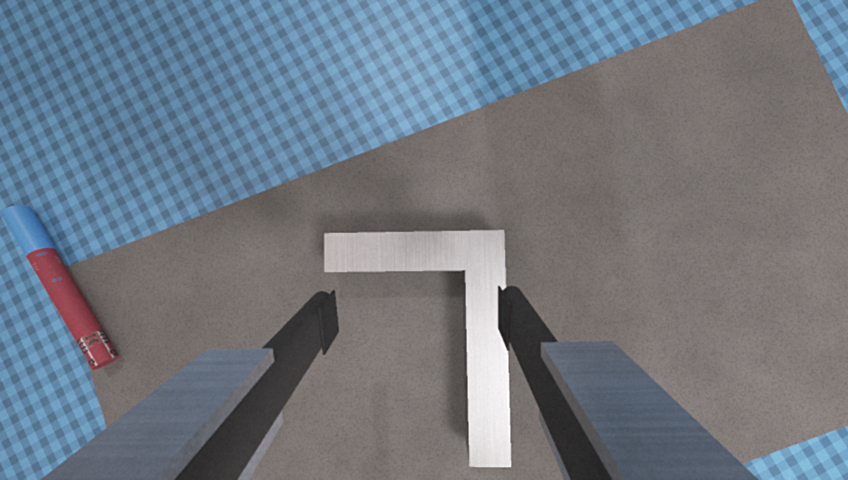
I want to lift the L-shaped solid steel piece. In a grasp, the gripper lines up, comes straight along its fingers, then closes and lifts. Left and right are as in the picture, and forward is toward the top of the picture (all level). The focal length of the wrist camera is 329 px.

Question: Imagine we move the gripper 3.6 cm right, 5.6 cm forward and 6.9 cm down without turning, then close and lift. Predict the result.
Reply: The fingers miss it, and close on air.

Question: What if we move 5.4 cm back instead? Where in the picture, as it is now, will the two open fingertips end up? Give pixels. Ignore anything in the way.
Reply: [335, 433] and [498, 432]
